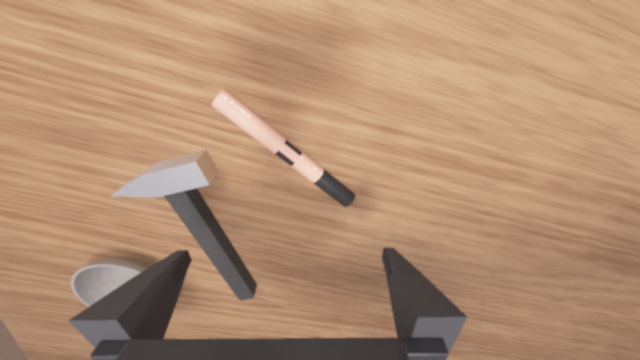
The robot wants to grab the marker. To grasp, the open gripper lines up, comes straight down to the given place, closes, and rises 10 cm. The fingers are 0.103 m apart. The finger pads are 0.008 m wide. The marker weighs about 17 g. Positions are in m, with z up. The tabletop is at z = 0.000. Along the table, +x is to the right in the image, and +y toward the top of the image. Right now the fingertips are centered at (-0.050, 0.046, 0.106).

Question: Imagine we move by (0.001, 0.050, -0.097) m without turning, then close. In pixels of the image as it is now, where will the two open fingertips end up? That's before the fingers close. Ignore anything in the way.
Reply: (229, 110) and (365, 108)

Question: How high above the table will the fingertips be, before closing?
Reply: 0.010 m

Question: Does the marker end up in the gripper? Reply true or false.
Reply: false

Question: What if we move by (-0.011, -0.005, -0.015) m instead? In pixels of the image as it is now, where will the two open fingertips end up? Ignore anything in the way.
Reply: (185, 242) and (357, 239)

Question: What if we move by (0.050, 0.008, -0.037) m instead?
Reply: (289, 201) and (450, 199)

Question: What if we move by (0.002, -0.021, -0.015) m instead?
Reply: (213, 259) and (376, 257)

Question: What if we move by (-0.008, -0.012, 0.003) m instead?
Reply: (179, 274) and (366, 272)

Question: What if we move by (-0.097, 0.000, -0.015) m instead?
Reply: (36, 234) and (210, 232)

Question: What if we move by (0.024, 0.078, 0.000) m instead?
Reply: (198, 111) and (475, 105)

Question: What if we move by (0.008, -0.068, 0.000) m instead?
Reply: (228, 324) and (381, 323)

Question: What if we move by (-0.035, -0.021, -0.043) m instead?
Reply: (176, 228) and (317, 226)
